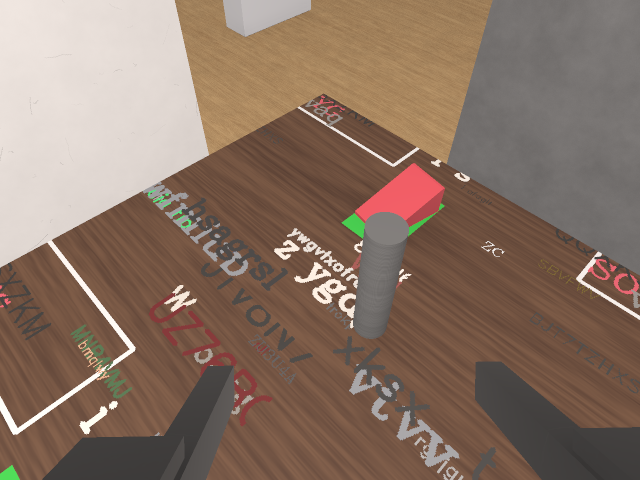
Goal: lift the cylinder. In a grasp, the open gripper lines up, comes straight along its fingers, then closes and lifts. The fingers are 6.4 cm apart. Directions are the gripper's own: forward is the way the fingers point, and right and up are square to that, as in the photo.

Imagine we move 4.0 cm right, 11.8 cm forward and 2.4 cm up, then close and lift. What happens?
It's held firmly, and lifts cleanly.

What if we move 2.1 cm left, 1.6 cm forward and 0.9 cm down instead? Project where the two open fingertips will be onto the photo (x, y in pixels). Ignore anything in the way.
[175, 390] and [386, 386]

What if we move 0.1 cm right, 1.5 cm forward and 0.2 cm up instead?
[245, 355] and [458, 352]
